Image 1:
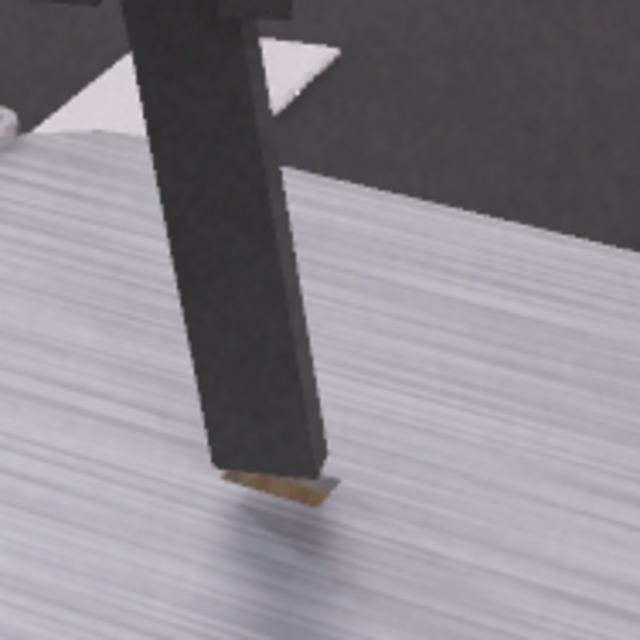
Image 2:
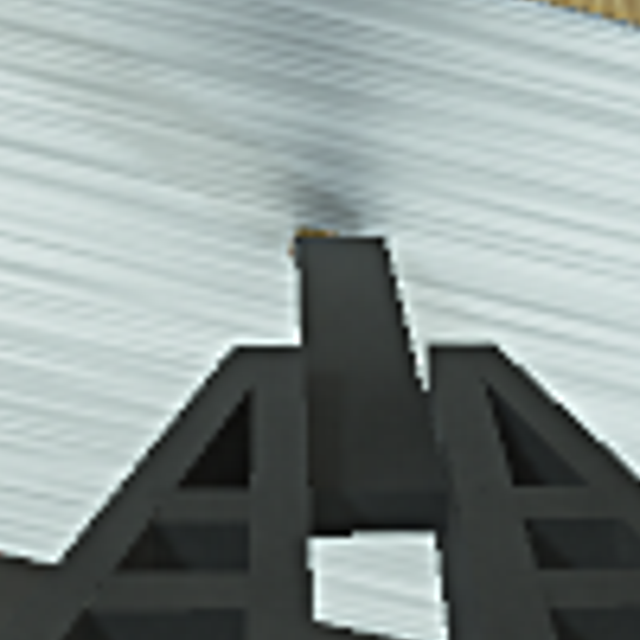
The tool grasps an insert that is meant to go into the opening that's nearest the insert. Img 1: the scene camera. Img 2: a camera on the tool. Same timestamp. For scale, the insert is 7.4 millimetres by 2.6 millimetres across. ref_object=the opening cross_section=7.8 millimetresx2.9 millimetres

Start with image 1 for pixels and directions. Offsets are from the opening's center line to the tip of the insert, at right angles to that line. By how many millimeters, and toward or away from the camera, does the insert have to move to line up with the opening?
0.8 mm away from the camera.
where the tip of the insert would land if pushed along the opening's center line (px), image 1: [274, 486]
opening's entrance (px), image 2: [338, 252]
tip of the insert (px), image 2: [340, 251]
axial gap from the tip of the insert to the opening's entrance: 2.3 mm
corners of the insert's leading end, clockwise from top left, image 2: [295, 237], [385, 235], [385, 266], [295, 267]
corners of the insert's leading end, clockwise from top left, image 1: [224, 442], [328, 453], [317, 480], [213, 468]

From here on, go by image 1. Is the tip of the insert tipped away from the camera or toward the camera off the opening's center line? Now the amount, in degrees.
away, 5°

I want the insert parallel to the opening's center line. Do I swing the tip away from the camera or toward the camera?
toward

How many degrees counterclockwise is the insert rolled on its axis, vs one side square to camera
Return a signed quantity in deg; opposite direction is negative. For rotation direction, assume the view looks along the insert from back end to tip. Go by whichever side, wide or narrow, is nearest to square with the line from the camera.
-24
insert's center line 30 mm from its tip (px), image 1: [207, 109]

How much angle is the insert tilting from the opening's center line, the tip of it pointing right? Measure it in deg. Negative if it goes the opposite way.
1

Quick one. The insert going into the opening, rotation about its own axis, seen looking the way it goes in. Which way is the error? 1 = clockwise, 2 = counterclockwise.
2

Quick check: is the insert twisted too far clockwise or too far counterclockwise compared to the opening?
counterclockwise

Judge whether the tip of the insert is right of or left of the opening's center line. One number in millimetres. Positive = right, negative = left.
-0.4
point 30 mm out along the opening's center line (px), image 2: [359, 396]
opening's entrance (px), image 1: [279, 479]
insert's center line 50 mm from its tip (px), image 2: [371, 463]
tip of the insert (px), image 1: [270, 460]
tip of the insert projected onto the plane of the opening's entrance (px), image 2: [339, 243]
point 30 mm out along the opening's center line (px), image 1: [223, 108]

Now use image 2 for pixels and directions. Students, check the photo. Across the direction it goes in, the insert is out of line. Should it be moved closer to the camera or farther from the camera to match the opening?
Farther
